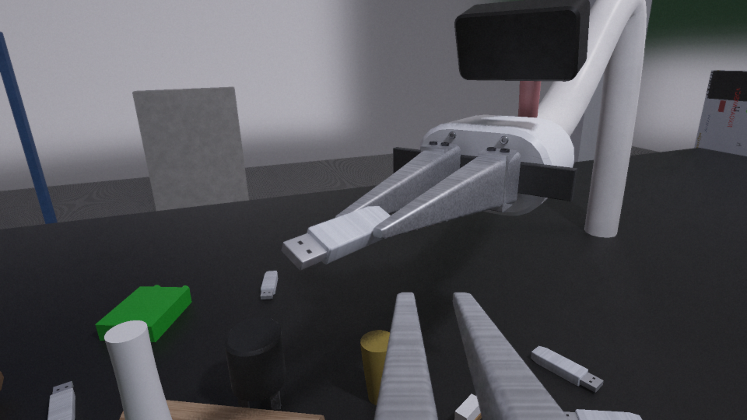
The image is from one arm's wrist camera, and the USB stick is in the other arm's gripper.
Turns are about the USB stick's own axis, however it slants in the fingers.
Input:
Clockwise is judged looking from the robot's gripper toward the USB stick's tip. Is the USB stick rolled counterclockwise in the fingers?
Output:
yes
